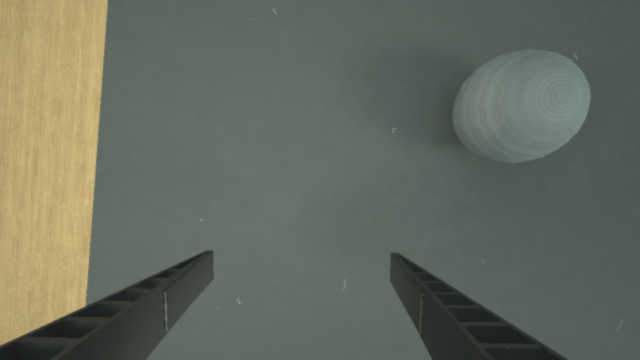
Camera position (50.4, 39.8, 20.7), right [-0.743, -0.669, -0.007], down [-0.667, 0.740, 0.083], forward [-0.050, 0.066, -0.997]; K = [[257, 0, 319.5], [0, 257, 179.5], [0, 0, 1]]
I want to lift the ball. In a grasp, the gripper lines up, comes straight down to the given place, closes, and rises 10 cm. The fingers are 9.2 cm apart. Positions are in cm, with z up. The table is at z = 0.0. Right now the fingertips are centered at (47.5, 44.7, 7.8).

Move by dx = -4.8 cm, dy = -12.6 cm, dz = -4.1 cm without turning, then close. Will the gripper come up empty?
Yes.
